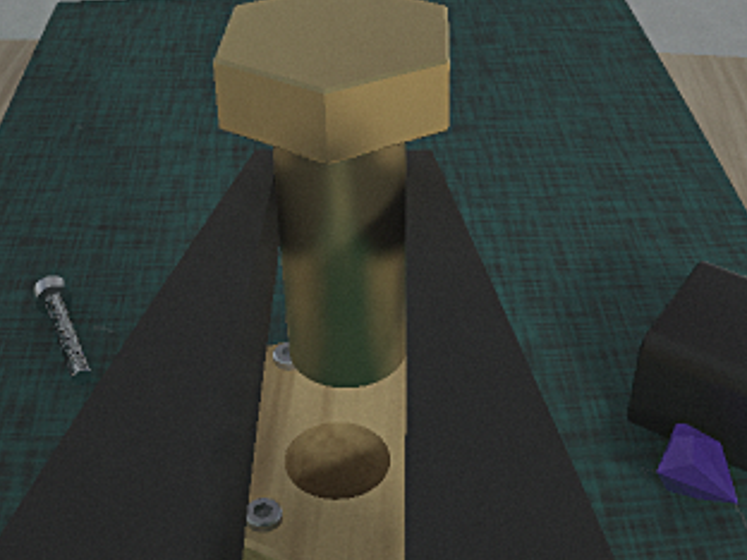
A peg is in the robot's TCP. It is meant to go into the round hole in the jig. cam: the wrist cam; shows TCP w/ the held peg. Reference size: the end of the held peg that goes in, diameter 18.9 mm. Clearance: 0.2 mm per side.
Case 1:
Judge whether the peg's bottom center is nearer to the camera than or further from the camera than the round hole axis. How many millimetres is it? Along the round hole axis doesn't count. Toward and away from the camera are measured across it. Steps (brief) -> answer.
Bottom at (347, 348), round hole at (337, 459)
Gap along the axis ≈ 29.8 mm
Pushed straight in, it lands at (351, 470)
Its miss has a component of 11.7 px nearer to the camera
Scale that way ≈ 4.08 px/mm
Offset = 11.7 / 4.08 = 2.9 mm
Final answer: 2.9 mm nearer
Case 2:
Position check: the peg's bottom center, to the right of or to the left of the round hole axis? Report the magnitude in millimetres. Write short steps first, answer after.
Bottom at (347, 348), round hole at (337, 459)
Gap along the axis ≈ 29.8 mm
Pushed straight in, it lands at (351, 470)
Its miss has a component of 13.7 px to the right
Scale that way ≈ 5.54 px/mm
Offset = 13.7 / 5.54 = 2.5 mm
Final answer: 2.5 mm right
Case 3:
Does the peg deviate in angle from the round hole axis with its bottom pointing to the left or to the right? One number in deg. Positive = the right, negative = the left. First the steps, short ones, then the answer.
Bottom at (347, 348)
50 mm back along its center line: (336, 70)
If it were straight, that would be at (341, 72)
The difference has a component of 4.2 px to the left
At about 7.34 px/mm, that's 4.2 / 7.34 = 0.6 mm
Its upper end leans asin(0.6 / 50) = 1° that way, so its bottom points to the right
Final answer: +1
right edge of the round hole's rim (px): (390, 457)
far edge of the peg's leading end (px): (346, 311)
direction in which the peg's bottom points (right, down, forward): [0.00, 0.83, 0.55]
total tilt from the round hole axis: 1 degree
